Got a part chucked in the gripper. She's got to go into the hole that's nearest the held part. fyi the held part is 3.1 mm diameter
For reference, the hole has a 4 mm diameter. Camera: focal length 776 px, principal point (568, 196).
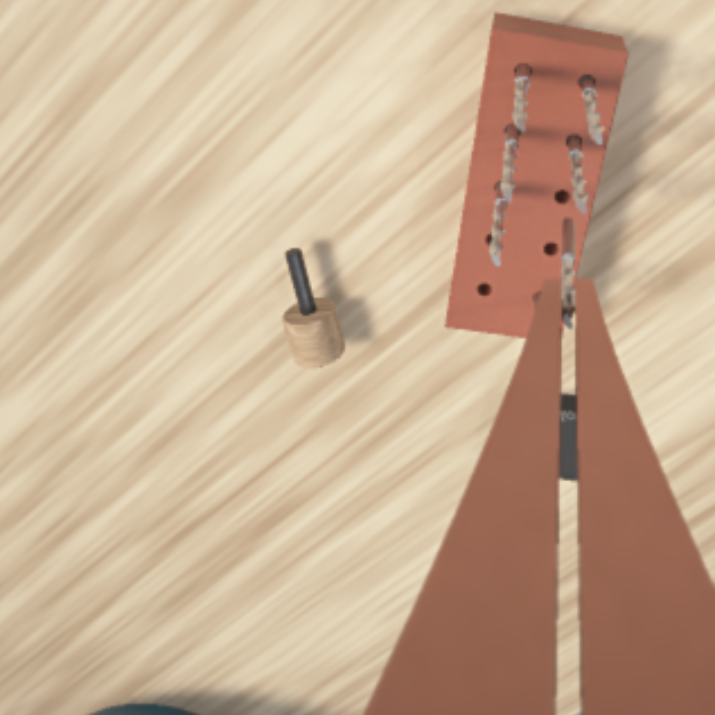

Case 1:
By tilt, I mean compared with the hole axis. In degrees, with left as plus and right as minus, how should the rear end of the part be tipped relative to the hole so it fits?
-2°
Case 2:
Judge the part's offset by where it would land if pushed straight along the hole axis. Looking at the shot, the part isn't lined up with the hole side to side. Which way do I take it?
Left
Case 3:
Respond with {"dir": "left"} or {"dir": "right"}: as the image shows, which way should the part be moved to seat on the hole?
{"dir": "left"}
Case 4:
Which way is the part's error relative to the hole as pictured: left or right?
Right
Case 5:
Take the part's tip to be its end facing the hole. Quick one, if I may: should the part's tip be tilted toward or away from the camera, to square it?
Toward
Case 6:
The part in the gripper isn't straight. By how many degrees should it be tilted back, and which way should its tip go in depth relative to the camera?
6°, tip toward the camera
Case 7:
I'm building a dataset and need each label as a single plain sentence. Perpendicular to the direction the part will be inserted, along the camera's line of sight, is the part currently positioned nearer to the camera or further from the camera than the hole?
It is positioned further from the camera.
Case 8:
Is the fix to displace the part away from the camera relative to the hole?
No
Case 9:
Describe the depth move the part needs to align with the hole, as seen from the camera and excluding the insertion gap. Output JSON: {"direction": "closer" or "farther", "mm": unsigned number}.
{"direction": "closer", "mm": 2}
